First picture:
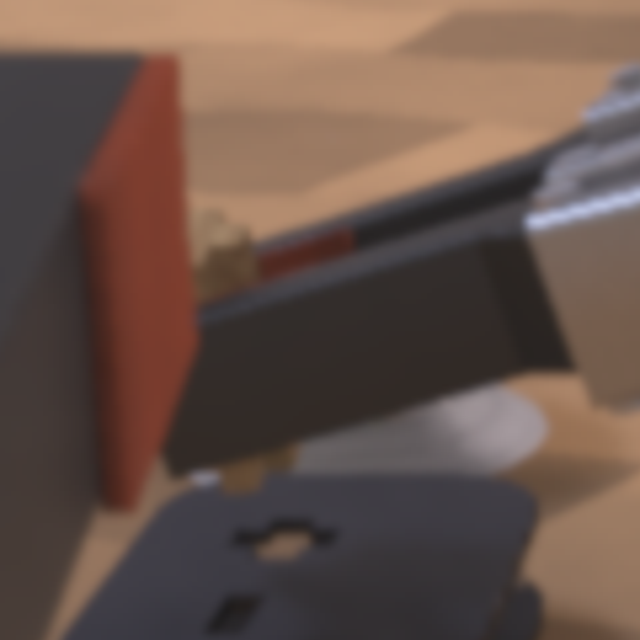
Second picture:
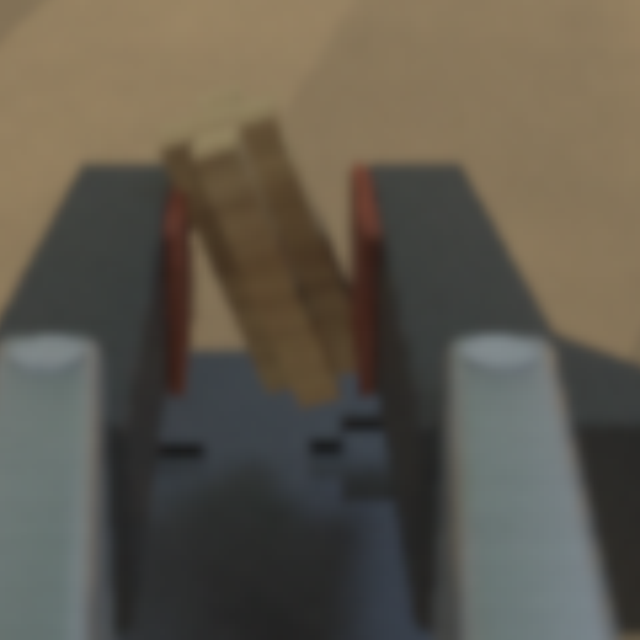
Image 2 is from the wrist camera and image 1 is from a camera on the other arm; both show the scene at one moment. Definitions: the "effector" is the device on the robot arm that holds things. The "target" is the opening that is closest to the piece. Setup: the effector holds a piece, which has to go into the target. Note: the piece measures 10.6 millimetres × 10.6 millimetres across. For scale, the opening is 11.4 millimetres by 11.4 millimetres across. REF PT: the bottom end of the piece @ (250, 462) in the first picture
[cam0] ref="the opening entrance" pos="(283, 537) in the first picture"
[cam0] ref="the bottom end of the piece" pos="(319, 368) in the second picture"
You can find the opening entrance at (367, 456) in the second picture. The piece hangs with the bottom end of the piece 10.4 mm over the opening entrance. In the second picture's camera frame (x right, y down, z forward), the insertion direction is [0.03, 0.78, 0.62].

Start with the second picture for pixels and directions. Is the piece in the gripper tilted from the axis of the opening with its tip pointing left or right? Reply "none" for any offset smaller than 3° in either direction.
Right
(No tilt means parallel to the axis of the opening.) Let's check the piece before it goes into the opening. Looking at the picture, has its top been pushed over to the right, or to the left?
Left
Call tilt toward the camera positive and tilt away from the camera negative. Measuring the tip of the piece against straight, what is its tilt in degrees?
+3°
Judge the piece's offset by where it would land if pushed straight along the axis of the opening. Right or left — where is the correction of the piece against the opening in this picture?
Right
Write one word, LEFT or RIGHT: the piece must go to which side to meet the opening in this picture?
RIGHT
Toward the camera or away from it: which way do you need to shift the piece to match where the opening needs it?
Toward
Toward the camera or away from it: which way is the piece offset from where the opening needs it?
Away
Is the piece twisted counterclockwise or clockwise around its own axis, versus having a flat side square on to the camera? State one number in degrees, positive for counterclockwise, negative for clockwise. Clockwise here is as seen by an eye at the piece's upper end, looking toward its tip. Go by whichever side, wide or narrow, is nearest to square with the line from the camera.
-13
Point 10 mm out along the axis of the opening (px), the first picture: (276, 450)
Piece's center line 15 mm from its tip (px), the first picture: (221, 347)
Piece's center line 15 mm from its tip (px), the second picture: (268, 246)
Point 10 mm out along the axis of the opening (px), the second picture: (368, 382)
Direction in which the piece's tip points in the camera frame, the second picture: [0.33, 0.77, 0.54]
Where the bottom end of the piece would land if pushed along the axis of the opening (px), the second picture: (320, 444)
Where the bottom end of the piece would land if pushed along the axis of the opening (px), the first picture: (257, 553)
